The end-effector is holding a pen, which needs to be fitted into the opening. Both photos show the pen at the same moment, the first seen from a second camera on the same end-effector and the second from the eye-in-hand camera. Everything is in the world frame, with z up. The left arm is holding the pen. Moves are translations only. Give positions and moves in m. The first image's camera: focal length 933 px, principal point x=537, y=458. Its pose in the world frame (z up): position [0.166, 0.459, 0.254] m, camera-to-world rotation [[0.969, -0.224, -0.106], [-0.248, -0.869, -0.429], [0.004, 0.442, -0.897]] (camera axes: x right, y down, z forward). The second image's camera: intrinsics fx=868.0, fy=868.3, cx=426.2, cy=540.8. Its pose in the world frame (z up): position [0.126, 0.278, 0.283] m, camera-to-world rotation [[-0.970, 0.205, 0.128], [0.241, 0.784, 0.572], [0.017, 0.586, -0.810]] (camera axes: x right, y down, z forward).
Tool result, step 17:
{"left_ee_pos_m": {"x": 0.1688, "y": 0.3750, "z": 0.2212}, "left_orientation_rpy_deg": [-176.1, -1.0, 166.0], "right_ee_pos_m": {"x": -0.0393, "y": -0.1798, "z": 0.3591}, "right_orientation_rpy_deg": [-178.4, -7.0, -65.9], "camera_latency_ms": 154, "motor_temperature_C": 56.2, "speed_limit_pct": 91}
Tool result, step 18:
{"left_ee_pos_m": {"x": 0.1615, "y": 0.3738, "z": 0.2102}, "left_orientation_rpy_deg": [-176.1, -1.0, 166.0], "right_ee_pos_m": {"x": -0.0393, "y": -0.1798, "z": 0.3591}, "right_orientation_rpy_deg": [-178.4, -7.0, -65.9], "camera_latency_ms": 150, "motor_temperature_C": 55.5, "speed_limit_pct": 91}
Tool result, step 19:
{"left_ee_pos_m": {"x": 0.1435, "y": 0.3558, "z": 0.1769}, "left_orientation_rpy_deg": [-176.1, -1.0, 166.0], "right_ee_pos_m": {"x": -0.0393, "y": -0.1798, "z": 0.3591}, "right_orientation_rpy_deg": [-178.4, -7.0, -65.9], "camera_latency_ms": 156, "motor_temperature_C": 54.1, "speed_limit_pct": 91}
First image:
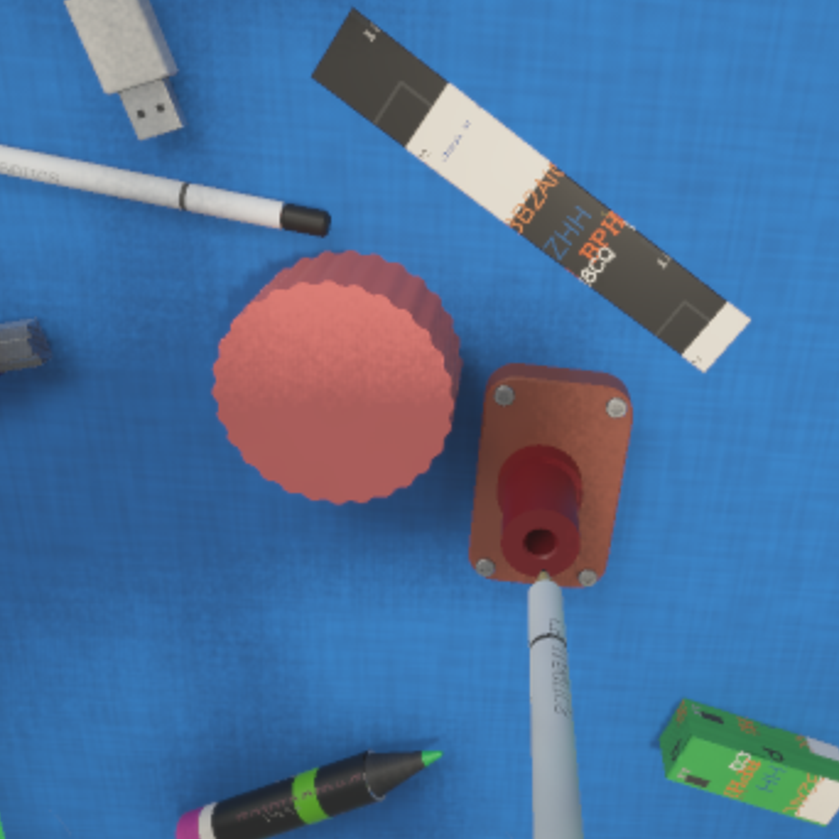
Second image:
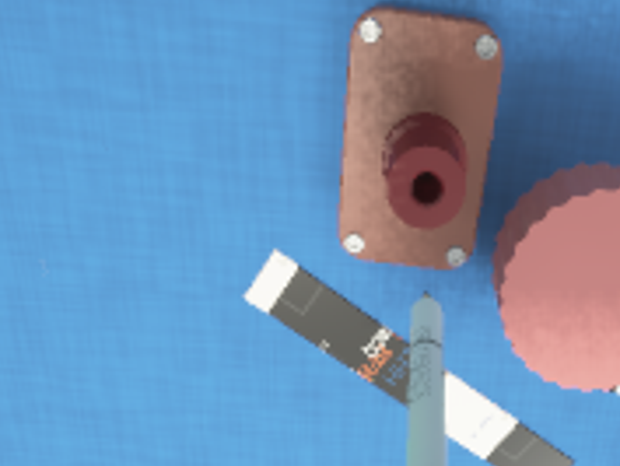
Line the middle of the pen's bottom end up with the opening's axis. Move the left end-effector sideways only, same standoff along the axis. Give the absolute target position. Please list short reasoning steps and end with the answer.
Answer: Now at {"x": 0.1435, "y": 0.3558, "z": 0.1769}
Move by {"x": -0.0041, "y": -0.0143, "z": 0.0000}
x: 0.1435 - 0.0041 = 0.1394
y: 0.3558 - 0.0143 = 0.3415
z: 0.1769 + 0.0000 = 0.1769
Final answer: {"x": 0.1394, "y": 0.3415, "z": 0.1769}
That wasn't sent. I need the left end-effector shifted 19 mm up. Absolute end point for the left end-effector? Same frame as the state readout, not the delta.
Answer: {"x": 0.1435, "y": 0.3558, "z": 0.1959}
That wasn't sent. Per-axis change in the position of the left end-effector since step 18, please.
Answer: {"x": -0.0180, "y": -0.0180, "z": -0.0333}
